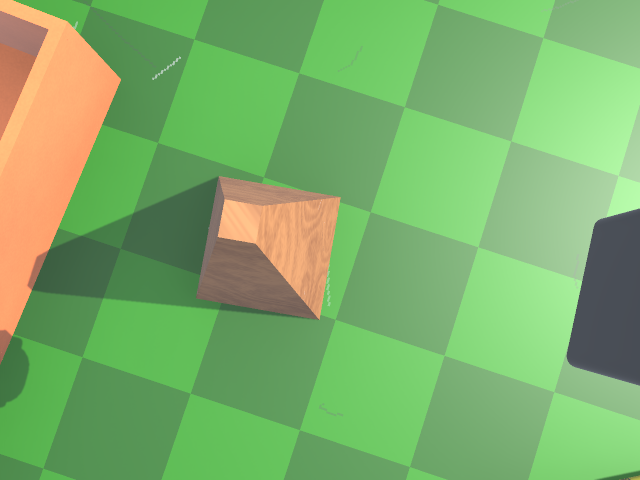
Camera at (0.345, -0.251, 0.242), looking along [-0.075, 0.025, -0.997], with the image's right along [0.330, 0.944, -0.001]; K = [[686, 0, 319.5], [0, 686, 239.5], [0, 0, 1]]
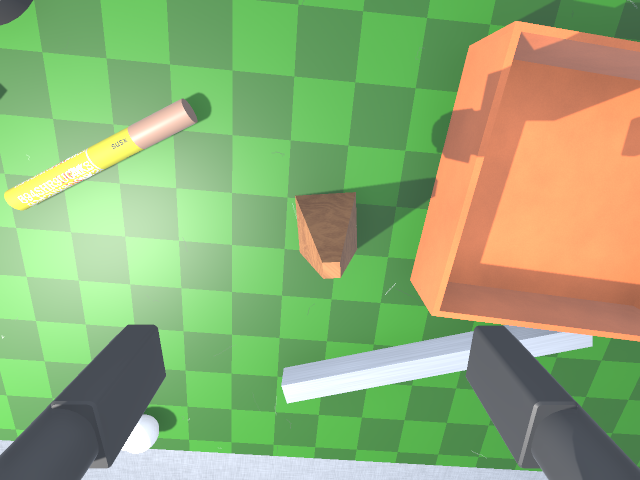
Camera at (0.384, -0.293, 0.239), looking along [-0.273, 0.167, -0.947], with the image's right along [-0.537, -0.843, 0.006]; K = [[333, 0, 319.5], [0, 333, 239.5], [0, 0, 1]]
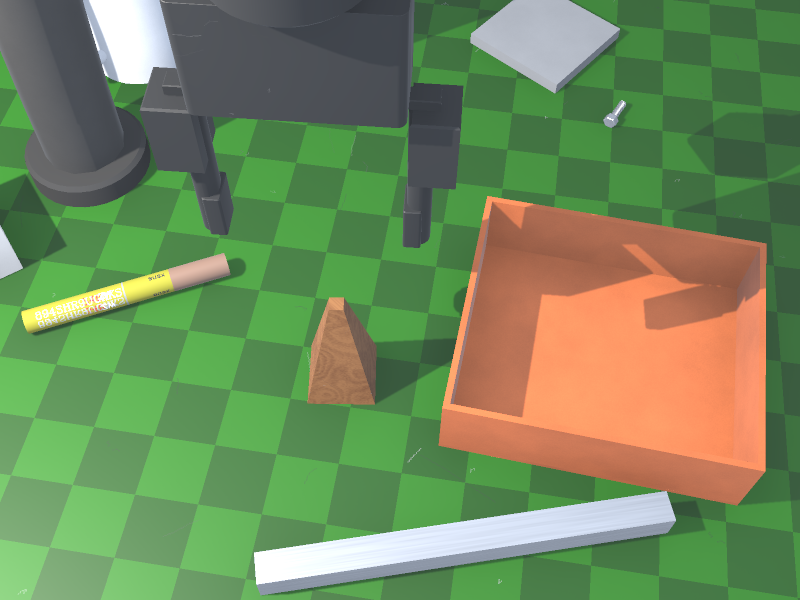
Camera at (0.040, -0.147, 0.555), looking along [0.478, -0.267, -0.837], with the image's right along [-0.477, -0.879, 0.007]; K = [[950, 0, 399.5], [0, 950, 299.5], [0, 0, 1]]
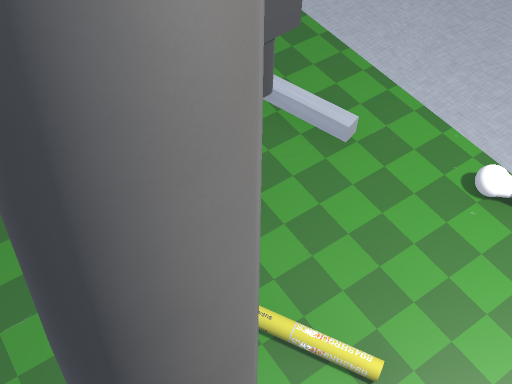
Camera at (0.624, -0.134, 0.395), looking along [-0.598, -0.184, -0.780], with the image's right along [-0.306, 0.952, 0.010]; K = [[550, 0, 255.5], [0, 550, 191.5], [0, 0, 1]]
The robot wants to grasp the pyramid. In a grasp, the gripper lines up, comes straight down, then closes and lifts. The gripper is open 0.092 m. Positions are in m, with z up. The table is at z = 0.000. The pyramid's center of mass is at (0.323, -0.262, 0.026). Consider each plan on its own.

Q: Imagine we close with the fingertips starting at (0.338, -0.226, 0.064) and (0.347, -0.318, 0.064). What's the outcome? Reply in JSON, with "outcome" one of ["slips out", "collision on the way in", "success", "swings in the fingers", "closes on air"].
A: {"outcome": "slips out"}

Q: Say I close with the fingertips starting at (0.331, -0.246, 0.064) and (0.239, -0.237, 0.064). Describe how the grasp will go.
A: A finger catches its edge, and pushes it aside.

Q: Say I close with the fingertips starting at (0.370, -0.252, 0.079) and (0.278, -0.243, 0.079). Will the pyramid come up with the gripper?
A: No

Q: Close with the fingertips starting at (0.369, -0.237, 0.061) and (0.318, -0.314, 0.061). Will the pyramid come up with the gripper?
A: No

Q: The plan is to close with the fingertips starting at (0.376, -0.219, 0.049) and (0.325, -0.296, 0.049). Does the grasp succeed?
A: No

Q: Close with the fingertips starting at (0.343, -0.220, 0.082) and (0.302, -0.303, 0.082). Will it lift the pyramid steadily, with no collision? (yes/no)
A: yes

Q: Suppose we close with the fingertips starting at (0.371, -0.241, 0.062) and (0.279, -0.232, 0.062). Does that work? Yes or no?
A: No
